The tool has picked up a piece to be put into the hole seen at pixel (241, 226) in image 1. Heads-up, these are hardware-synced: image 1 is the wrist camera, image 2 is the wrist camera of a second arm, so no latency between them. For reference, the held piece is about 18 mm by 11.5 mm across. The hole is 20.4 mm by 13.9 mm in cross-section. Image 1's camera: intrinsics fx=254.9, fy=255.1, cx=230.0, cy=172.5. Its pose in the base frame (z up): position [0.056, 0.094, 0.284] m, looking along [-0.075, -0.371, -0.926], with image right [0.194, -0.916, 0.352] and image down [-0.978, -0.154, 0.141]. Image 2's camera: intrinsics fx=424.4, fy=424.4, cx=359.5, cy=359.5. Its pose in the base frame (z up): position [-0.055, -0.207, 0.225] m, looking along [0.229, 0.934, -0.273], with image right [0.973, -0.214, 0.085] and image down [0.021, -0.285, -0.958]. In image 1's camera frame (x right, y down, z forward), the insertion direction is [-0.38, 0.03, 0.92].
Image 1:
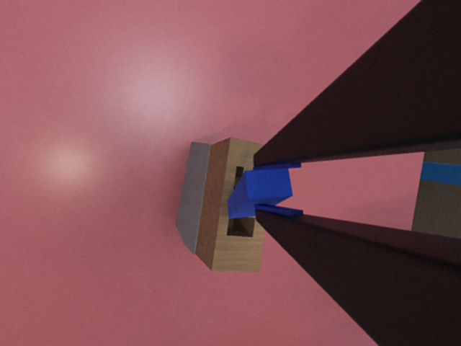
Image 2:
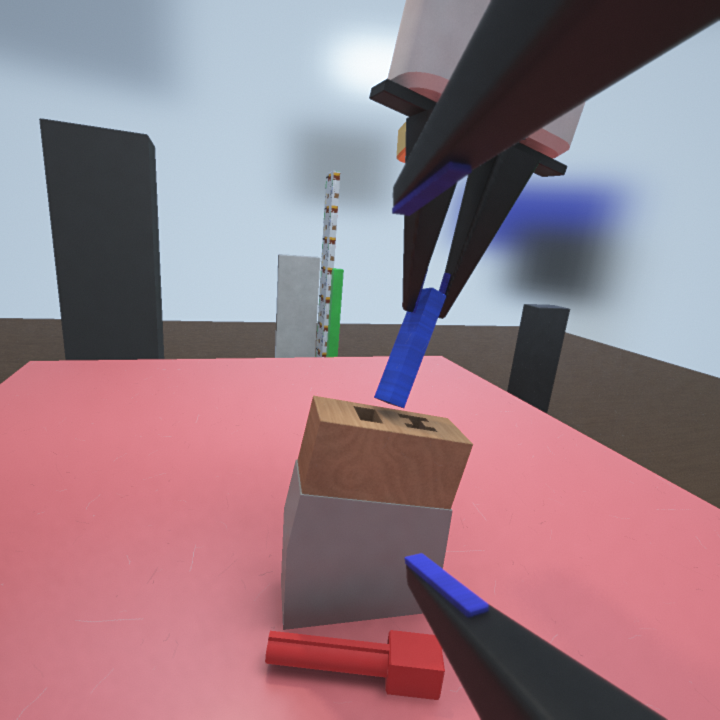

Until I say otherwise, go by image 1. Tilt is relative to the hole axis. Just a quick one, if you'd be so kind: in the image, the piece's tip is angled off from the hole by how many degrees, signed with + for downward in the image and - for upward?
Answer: +8°

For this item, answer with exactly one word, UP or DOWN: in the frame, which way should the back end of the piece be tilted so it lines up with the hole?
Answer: DOWN

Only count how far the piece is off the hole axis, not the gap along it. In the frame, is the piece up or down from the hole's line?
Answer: It's up from the line in the frame.

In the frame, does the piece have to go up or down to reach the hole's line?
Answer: It has to go down in the frame.

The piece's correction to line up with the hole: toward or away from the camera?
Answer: Away

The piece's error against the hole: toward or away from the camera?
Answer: Toward

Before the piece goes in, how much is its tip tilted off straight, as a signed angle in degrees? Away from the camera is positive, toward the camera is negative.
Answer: +19°

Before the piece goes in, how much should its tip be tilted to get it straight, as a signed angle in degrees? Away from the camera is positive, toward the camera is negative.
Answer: -19°

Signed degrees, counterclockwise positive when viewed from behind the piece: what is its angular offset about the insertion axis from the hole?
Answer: +11

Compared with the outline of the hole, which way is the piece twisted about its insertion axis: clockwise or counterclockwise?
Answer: It's twisted counterclockwise.

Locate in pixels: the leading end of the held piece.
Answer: (241, 208)

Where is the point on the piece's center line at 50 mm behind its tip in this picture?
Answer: (256, 194)

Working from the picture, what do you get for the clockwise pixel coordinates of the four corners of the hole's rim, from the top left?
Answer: (229, 214), (255, 217), (252, 237), (226, 235)

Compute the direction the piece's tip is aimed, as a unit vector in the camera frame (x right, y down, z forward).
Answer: [-0.11, 0.27, 0.96]

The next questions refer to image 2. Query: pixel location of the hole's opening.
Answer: (367, 414)

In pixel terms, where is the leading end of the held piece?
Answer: (388, 403)

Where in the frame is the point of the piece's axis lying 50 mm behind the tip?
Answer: (417, 326)

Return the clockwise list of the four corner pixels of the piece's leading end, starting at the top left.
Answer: (373, 397), (388, 402), (404, 408), (388, 403)

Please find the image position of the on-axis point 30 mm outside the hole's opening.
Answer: (381, 366)

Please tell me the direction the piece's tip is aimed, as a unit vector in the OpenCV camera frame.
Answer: [-0.36, 0.92, -0.12]

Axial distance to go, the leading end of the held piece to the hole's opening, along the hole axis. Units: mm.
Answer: 7.3 mm

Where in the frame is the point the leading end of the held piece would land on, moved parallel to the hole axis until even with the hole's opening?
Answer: (385, 414)

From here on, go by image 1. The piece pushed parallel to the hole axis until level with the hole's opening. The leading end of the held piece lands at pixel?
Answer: (236, 207)
